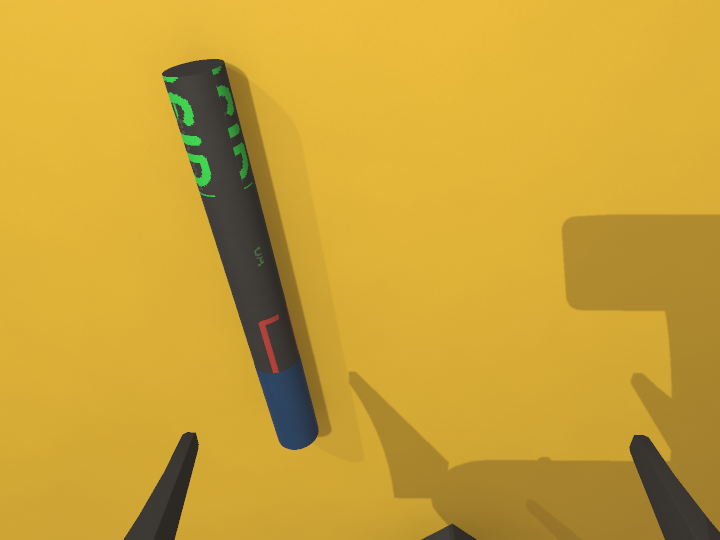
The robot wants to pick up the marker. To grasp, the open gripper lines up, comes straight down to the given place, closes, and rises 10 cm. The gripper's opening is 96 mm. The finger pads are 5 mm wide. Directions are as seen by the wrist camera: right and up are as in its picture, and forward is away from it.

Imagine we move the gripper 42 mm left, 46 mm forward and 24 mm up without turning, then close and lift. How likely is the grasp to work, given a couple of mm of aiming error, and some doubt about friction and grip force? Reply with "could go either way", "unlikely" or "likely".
unlikely

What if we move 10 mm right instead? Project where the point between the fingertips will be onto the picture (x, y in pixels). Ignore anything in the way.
(458, 439)

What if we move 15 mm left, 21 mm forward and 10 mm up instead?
(347, 376)
